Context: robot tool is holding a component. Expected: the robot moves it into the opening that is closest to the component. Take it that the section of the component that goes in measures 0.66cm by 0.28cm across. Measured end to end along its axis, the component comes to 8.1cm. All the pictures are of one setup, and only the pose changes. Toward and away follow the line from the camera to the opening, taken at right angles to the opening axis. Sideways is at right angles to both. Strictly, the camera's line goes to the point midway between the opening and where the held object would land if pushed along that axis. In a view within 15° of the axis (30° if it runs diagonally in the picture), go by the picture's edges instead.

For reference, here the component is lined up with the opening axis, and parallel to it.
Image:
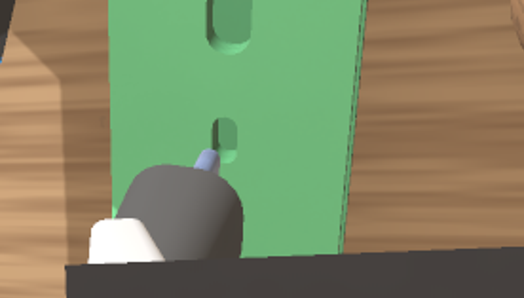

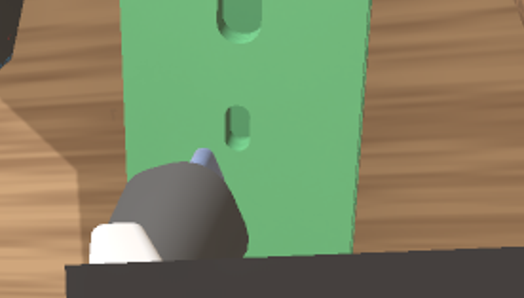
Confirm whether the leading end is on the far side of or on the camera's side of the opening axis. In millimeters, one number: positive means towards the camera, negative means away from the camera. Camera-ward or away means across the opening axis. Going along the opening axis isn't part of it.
0
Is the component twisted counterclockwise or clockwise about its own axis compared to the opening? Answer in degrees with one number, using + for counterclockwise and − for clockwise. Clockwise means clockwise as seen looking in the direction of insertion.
23
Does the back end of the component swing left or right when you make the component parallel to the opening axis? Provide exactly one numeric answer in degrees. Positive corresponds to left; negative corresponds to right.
-1
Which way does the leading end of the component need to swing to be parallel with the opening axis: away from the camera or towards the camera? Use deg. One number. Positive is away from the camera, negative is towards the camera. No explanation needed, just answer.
0
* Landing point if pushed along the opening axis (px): (227, 127)
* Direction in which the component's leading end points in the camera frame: [0.37, -0.38, 0.84]

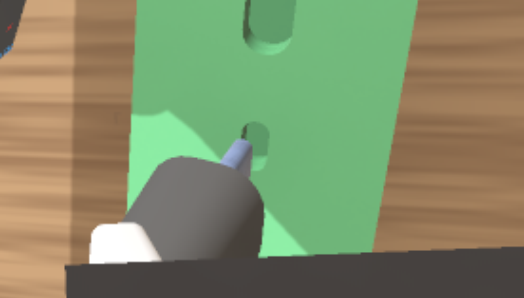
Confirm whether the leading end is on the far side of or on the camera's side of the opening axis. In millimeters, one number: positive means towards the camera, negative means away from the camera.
-1
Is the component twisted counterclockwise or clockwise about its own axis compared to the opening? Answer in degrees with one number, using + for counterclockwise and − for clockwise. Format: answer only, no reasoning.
0
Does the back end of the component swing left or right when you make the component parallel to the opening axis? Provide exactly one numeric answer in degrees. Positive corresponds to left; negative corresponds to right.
-6
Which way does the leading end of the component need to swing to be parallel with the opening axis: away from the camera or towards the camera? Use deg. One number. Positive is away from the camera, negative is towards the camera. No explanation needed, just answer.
5
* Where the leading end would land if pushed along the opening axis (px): (246, 150)
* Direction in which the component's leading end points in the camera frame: [0.48, -0.41, 0.77]

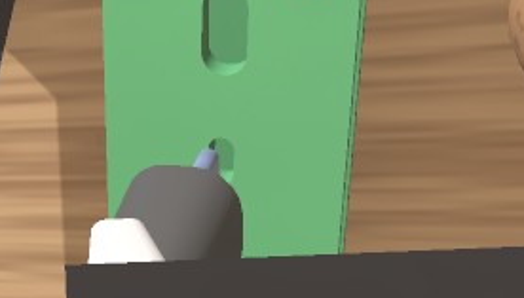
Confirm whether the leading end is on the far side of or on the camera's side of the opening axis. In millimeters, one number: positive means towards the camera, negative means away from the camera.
2
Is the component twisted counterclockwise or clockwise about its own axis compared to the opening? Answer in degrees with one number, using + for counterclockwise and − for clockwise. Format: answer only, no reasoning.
3
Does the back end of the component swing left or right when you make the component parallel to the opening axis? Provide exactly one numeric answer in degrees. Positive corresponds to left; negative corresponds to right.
0
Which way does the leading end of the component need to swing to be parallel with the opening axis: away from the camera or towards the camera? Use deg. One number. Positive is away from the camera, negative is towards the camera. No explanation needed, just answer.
0
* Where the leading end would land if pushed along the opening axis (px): (221, 147)
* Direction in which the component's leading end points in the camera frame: [0.37, -0.38, 0.84]

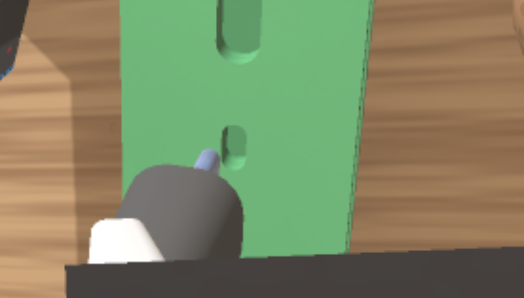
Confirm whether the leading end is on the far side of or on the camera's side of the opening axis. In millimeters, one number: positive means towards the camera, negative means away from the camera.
2
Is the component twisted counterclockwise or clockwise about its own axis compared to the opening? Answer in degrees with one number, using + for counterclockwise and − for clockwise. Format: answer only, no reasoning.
0
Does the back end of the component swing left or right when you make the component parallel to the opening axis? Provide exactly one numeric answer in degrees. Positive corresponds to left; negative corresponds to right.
0
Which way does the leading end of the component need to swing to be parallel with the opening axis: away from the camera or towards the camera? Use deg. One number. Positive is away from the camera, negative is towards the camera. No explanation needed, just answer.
0
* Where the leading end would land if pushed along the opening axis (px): (228, 132)
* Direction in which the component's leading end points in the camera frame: [0.37, -0.38, 0.84]

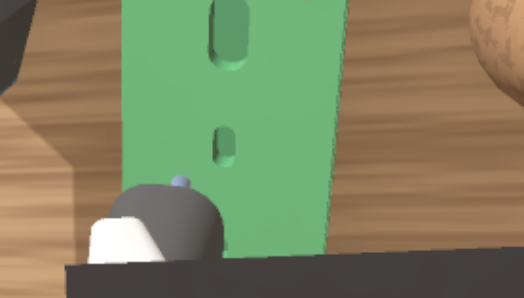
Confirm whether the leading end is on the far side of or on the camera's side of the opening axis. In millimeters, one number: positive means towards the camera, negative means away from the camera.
3
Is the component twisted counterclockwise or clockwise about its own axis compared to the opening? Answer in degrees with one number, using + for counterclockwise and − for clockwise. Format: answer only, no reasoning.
0
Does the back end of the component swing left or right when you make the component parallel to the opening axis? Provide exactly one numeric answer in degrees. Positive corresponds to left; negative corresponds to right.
3
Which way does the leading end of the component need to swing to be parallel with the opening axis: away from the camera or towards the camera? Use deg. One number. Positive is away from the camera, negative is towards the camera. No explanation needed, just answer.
-5
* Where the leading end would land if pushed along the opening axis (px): (213, 127)
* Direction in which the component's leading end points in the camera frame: [0.27, -0.30, 0.91]

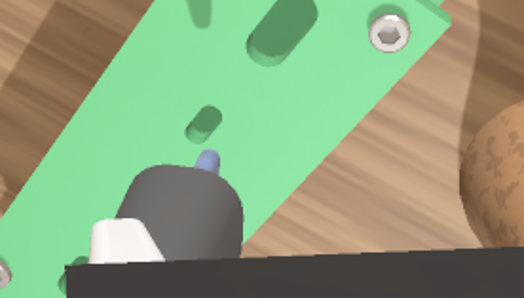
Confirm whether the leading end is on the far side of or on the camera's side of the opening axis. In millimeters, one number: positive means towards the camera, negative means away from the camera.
3
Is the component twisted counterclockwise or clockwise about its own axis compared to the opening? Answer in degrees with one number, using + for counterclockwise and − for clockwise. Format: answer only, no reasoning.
34
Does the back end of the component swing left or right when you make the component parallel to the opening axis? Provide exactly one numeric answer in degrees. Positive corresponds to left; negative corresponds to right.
0
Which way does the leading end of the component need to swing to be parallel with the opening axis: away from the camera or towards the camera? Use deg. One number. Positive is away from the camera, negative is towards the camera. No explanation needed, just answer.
0
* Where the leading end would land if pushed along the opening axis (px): (234, 119)
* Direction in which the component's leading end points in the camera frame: [0.37, -0.38, 0.84]

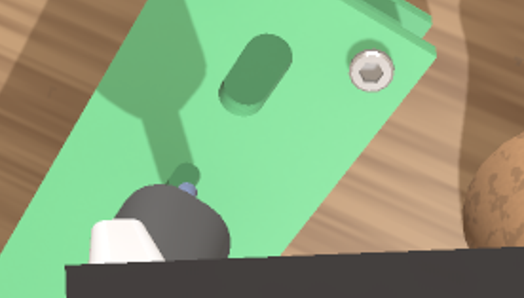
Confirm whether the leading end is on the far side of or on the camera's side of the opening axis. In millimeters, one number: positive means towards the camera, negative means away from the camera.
-1
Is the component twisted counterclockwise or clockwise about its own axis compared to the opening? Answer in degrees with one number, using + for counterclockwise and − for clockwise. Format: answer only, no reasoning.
-1
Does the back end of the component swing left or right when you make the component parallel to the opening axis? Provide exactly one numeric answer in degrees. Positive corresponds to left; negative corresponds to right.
2
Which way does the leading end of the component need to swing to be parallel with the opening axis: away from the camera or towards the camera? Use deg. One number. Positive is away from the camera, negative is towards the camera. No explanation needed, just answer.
-6
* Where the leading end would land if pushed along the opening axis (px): (184, 191)
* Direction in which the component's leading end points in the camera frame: [0.27, -0.28, 0.92]
